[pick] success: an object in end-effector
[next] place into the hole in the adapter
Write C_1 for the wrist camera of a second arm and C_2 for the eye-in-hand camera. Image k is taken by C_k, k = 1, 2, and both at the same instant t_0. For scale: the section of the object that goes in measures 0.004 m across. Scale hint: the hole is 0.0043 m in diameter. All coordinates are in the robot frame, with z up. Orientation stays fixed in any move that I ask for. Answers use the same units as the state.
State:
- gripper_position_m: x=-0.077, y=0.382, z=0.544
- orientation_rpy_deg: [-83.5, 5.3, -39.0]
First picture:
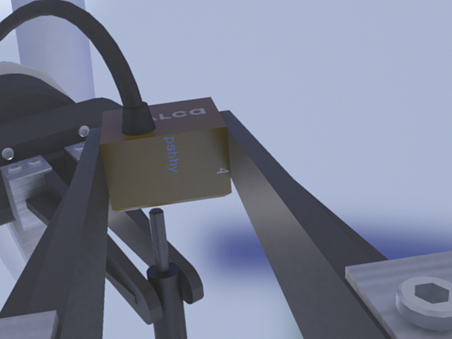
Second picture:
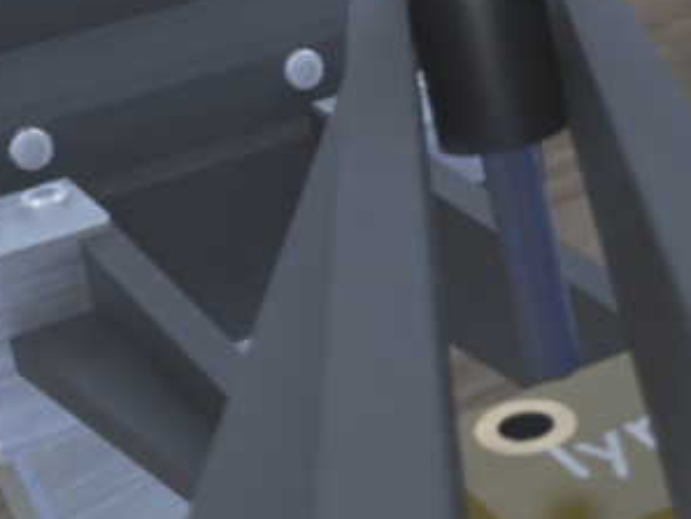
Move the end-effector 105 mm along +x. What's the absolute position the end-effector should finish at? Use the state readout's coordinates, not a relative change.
x=0.028, y=0.382, z=0.544
